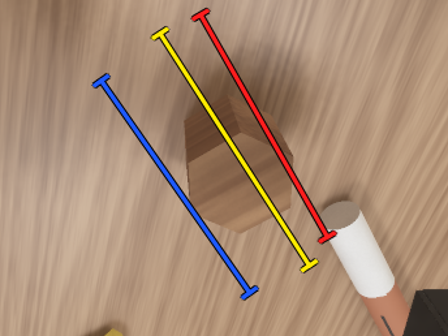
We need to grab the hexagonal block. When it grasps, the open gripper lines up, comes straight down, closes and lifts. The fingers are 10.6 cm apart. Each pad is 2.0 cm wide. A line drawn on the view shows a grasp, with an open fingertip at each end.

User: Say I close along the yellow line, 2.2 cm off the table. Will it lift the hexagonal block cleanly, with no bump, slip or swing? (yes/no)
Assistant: yes
